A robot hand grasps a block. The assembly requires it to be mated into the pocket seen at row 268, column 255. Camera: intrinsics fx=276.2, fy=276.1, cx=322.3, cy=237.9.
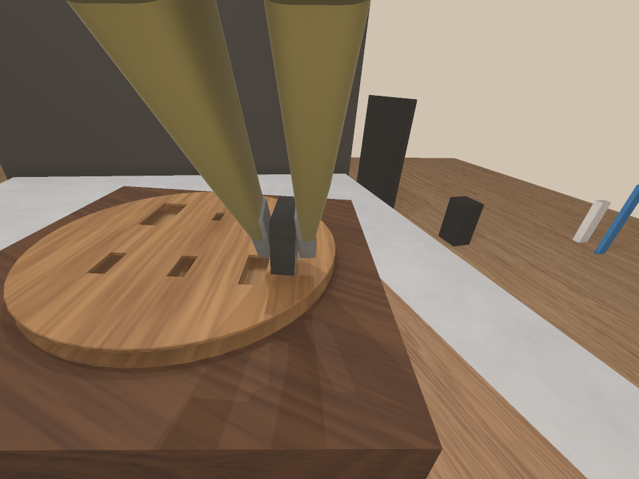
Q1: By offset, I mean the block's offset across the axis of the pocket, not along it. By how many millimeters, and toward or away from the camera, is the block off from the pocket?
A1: 3 mm toward the camera.
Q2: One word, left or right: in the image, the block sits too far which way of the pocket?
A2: right
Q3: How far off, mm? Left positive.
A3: -18 mm
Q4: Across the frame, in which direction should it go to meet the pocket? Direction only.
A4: left
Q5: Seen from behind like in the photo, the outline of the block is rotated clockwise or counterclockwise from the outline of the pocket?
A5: clockwise
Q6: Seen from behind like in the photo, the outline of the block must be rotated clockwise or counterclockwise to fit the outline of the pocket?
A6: counterclockwise
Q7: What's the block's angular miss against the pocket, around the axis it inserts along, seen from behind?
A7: 3 degrees clockwise
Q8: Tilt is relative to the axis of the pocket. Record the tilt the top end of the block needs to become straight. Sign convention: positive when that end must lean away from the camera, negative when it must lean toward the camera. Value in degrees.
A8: 5°
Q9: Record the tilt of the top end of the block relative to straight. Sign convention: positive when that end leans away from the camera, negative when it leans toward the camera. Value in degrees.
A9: -5°
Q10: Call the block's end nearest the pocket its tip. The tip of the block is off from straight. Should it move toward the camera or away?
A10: toward
